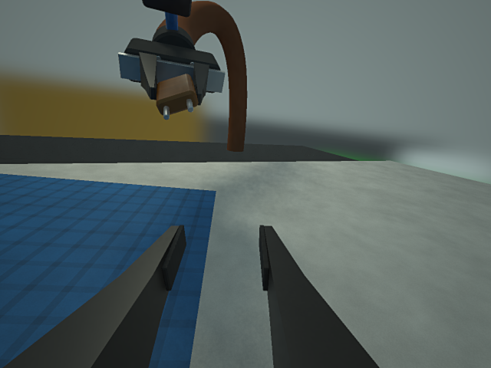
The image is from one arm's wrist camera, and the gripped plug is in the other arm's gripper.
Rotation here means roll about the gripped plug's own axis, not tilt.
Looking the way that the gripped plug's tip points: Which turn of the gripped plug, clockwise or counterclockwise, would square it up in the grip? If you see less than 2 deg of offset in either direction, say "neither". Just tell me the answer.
counterclockwise

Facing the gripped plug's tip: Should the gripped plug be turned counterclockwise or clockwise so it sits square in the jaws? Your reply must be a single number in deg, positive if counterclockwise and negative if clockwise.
-25

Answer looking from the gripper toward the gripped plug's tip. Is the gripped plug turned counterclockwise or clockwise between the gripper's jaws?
clockwise
